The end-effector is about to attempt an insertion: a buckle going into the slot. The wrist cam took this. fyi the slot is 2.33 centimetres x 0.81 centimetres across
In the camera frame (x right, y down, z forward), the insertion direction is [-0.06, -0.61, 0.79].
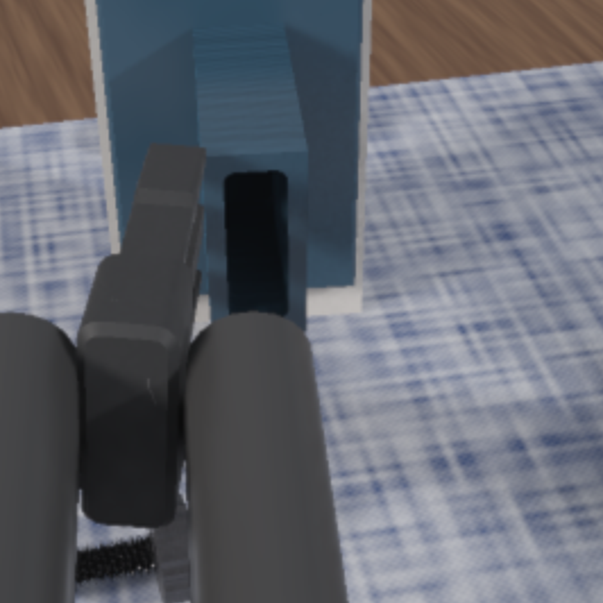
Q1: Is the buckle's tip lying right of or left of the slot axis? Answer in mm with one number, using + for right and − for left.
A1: -10
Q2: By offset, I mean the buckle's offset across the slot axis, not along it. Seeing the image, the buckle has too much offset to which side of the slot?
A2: The left
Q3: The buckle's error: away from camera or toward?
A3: Toward the camera.
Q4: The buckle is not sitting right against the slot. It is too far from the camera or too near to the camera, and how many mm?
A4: Too near to the camera, by 7 mm.
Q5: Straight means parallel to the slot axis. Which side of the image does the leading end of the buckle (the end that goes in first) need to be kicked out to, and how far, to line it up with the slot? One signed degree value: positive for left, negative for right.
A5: 7.4°
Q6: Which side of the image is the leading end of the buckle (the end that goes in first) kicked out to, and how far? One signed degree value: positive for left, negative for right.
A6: -7.4°
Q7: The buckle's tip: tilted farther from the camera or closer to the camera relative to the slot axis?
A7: Farther
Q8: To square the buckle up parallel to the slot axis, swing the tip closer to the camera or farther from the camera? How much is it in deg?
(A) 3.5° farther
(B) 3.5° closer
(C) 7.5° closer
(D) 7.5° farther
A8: B
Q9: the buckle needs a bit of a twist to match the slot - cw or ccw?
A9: ccw
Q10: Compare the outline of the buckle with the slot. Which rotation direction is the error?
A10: Clockwise
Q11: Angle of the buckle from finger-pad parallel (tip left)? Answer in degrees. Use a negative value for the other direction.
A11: -8.0
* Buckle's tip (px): (176, 216)
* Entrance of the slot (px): (257, 248)
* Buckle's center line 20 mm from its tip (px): (156, 304)
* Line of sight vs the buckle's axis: 30.8°
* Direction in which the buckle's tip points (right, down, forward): [0.07, -0.57, 0.82]
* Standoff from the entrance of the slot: 1 mm
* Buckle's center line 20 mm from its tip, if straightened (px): (179, 311)
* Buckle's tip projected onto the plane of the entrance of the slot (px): (176, 211)
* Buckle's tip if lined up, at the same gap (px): (257, 253)
